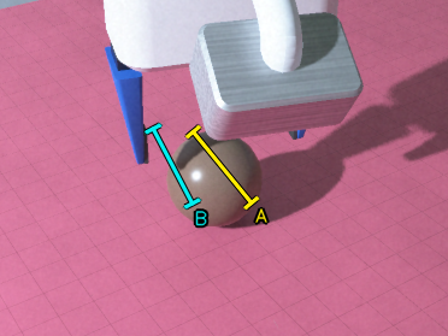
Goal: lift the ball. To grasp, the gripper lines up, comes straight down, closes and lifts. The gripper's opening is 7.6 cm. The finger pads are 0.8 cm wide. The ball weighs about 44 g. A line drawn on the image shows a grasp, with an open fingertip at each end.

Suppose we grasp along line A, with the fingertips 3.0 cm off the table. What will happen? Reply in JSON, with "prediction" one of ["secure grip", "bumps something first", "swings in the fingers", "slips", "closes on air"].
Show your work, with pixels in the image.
Open fingertips: [193, 131] and [251, 202]
Way in: clear.
The fingers overlap it by 2.2 cm from their tips.
Width at the pads: 5.0 cm
Once gripped, the pads press on it about 15° from head-on.
Weight: about 44 g
Center of mass: [214, 178], 0.6 cm horizontally from the middle of where it's gripped
The pads can hold that.
Answer: {"prediction": "secure grip"}
